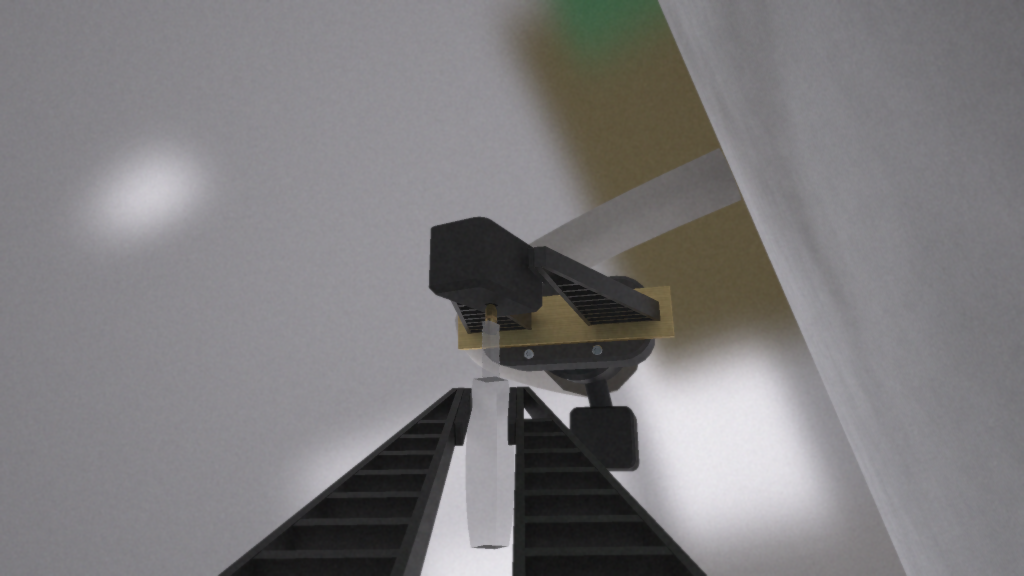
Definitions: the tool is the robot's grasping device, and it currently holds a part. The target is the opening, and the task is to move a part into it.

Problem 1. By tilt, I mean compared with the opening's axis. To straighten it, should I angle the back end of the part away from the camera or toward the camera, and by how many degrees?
Away from the camera, 4.7 degrees
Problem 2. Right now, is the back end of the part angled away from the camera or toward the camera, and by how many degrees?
Toward the camera, 4.7 degrees
